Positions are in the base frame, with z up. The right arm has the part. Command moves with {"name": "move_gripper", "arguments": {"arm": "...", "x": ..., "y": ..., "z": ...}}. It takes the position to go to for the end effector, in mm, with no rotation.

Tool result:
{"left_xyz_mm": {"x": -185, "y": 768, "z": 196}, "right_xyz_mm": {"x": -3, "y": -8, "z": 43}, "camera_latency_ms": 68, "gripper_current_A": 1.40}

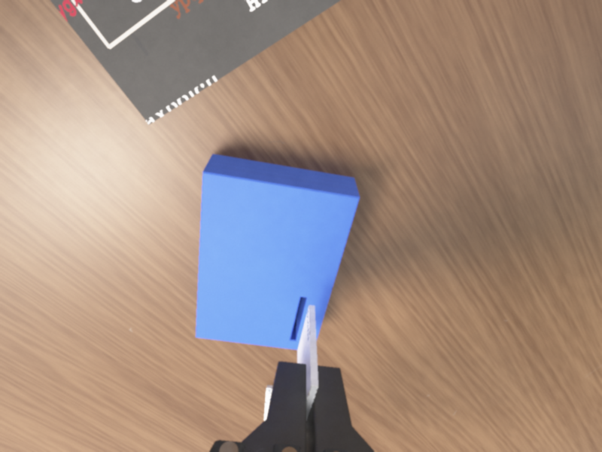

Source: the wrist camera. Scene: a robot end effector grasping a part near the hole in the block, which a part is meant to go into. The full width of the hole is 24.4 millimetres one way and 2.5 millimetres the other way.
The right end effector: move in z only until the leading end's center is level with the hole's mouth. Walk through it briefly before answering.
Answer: Now at {"x": -3, "y": -8, "z": 43}
Move by {"x": 0, "y": 0, "z": -9}
x: -3 + 0 = -3
y: -8 + 0 = -8
z: 43 - 9 = 34
So: {"name": "move_gripper", "arguments": {"arm": "right", "x": -3, "y": -8, "z": 34}}
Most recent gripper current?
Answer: 1.40 A
